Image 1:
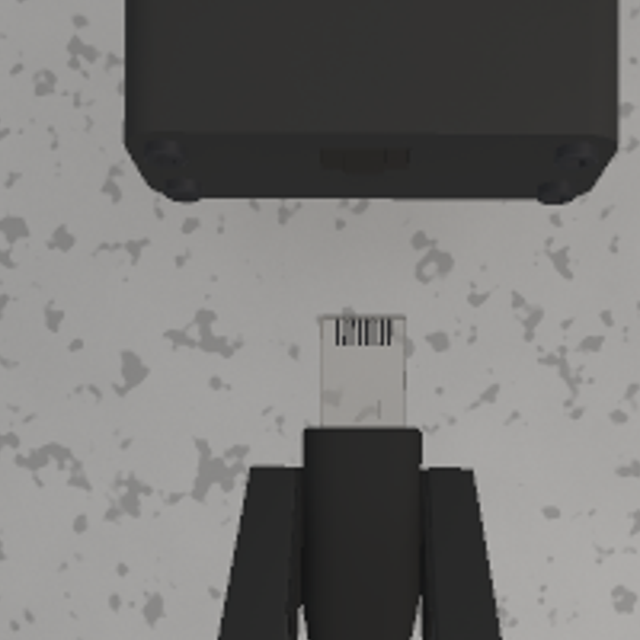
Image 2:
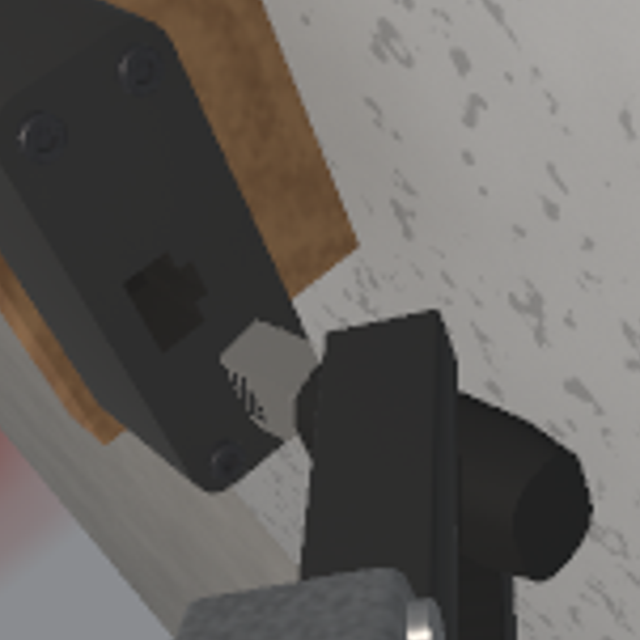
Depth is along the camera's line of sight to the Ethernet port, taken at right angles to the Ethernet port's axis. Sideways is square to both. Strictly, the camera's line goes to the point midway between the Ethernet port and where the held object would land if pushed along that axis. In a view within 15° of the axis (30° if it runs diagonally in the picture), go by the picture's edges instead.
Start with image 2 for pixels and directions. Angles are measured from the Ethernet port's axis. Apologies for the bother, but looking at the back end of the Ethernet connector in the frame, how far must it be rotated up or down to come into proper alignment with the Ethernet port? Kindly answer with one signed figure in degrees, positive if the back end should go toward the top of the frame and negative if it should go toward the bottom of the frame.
-6°
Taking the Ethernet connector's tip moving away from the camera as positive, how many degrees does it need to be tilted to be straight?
3°
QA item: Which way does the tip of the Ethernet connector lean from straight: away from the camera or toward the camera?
The tip leans 3° toward the camera.
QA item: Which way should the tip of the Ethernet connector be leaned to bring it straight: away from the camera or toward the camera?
The tip should be leaned 3° away from the camera.
